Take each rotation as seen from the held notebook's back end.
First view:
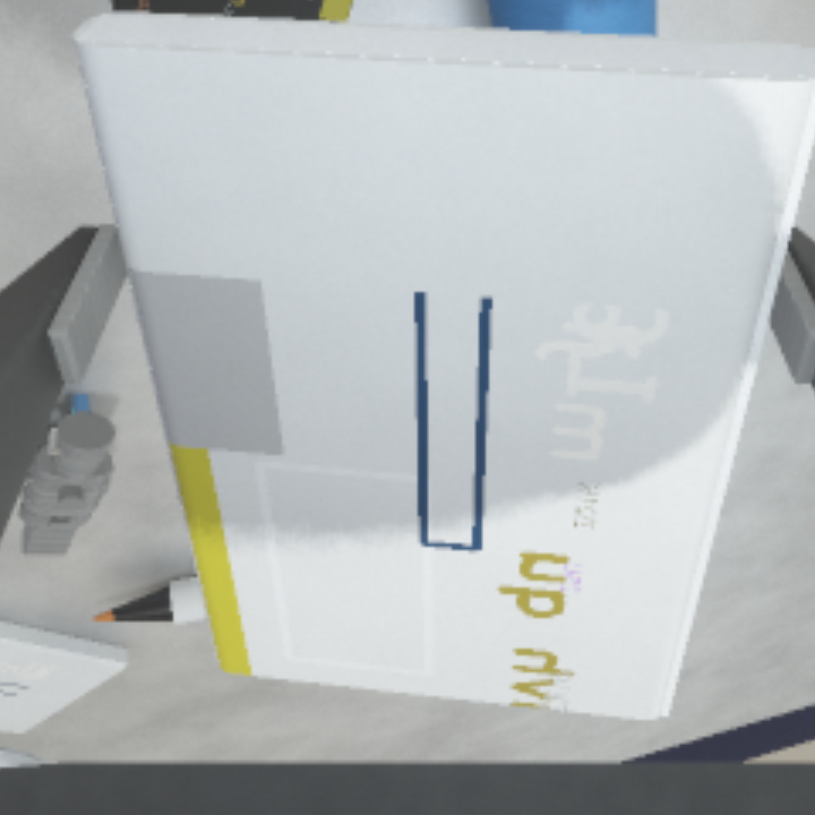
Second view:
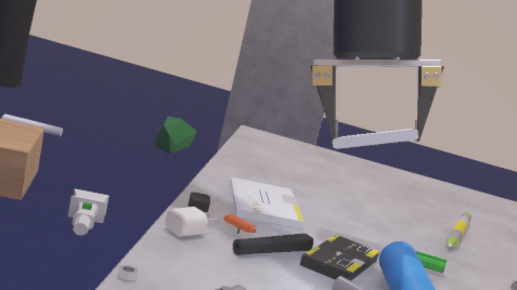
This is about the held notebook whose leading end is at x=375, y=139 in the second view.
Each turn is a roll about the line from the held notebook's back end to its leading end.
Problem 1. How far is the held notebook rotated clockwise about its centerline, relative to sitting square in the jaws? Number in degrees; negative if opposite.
7
